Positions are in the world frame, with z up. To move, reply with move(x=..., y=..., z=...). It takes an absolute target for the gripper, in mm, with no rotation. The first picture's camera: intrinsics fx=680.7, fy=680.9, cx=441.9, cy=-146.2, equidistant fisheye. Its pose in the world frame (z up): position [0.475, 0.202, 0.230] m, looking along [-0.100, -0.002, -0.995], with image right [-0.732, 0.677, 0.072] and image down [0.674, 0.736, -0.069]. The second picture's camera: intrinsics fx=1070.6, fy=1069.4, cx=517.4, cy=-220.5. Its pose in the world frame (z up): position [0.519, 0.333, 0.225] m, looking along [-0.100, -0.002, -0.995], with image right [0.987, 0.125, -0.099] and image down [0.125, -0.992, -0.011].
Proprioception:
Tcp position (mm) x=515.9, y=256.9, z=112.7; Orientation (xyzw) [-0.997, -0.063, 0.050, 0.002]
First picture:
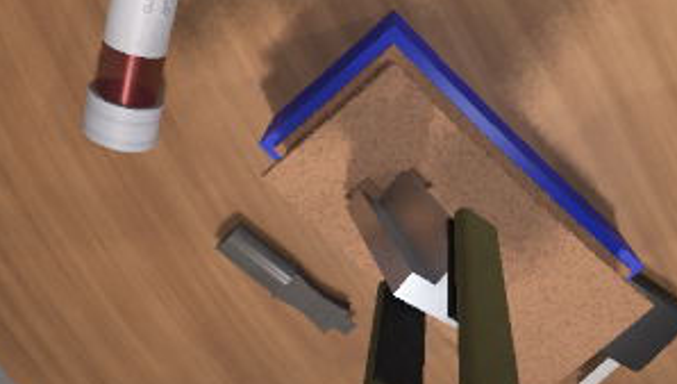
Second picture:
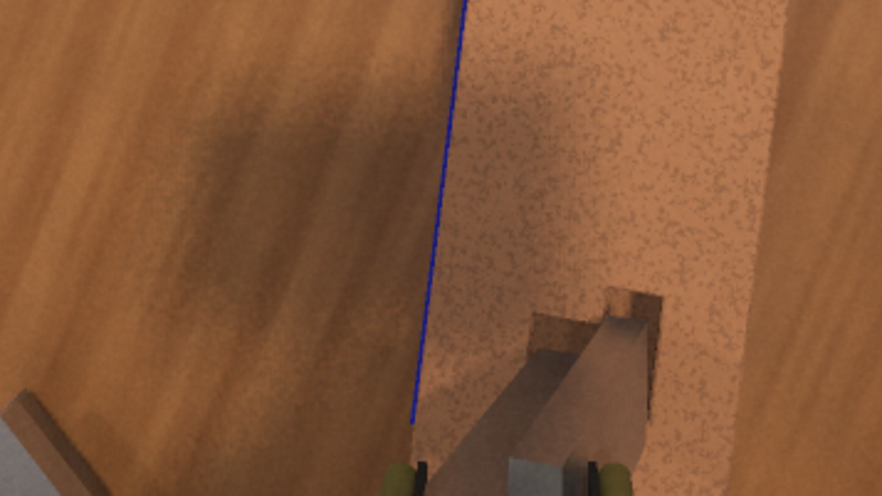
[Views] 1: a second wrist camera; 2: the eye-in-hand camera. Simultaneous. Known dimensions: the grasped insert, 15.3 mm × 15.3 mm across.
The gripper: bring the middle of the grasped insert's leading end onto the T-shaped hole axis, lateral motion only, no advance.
move(x=515.8, y=258.7, z=112.7)
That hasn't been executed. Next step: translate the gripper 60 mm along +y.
move(x=515.9, y=316.9, z=112.7)
